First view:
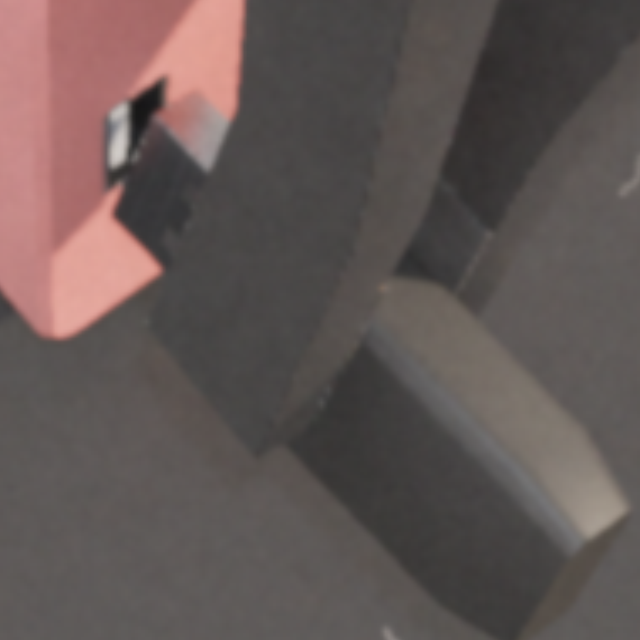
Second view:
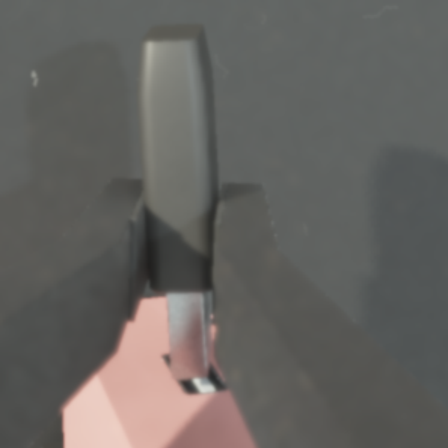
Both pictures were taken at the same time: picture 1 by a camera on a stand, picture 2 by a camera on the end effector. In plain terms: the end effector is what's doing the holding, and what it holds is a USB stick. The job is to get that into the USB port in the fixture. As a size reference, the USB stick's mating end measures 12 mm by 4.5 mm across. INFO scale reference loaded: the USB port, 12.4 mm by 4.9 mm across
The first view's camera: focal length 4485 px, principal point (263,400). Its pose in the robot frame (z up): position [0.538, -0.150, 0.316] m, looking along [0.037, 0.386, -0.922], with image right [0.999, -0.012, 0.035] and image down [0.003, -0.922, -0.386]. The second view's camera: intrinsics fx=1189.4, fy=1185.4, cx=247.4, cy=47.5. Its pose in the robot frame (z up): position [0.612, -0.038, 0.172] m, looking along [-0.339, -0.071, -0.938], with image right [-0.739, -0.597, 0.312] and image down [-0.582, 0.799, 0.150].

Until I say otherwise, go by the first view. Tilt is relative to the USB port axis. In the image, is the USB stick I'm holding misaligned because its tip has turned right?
No

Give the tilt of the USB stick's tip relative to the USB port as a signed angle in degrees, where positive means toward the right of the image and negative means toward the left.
-3.1°

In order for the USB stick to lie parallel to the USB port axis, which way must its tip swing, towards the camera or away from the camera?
Away

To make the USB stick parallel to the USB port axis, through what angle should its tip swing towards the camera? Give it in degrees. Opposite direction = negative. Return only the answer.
-1.6

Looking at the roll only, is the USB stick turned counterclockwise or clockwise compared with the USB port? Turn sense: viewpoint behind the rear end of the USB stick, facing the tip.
Clockwise

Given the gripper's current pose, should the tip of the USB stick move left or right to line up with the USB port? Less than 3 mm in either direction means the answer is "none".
none

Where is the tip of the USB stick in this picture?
(151,151)

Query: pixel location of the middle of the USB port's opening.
(135,134)

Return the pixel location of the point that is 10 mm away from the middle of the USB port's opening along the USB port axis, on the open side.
(224,236)

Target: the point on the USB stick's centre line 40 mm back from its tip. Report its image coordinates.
(545,553)

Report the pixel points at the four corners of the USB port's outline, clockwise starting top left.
(108,114), (163,75), (161,153), (107,191)

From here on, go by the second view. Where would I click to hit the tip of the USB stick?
(192,359)

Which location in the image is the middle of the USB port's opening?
(193,372)

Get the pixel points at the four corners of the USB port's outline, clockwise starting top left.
(163,355), (198,351), (226,389), (188,394)

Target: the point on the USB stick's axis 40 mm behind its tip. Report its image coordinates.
(174,53)

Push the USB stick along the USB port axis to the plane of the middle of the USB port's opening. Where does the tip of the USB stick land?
(192,371)

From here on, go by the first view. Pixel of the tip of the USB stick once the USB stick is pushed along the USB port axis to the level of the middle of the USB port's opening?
(136,134)

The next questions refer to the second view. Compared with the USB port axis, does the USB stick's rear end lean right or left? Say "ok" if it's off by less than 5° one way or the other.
ok

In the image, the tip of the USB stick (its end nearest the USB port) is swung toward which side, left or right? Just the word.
right
